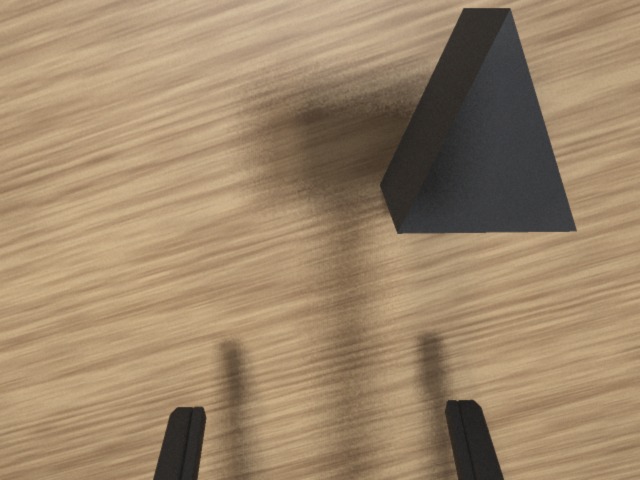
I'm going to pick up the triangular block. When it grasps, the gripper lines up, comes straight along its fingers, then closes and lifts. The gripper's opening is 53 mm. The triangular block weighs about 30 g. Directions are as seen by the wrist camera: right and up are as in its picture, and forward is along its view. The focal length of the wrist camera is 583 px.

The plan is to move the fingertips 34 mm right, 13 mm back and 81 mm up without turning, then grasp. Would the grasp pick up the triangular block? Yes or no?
Yes

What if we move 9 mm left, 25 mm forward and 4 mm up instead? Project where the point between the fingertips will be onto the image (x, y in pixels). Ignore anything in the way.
(289, 364)

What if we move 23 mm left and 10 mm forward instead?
(226, 396)

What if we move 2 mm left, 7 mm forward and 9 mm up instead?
(316, 361)

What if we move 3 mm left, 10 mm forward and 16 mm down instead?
(312, 464)

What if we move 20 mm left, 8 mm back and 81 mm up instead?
(230, 26)

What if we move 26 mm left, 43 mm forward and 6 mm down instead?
(236, 386)
